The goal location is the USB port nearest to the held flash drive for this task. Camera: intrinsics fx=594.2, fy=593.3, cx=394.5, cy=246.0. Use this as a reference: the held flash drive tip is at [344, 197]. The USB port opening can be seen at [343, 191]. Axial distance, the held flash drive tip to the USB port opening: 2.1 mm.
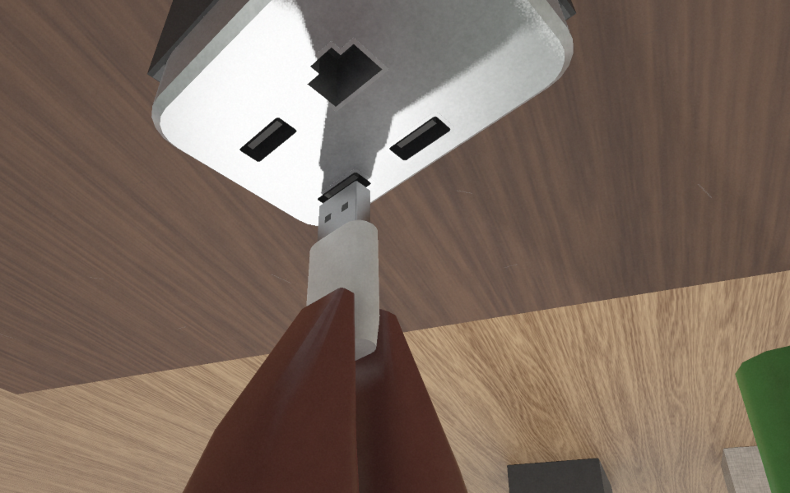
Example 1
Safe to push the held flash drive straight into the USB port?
Yes. It's lined up and straight, so slide it straight in.

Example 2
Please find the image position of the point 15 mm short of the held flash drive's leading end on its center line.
[343, 251]

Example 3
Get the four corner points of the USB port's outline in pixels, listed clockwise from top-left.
[315, 199], [355, 171], [372, 183], [332, 209]

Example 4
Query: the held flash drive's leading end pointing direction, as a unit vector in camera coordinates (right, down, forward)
[-0.03, -0.79, 0.61]

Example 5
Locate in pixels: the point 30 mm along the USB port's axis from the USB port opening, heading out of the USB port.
[341, 304]

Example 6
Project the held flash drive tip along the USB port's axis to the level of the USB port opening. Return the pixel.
[344, 190]
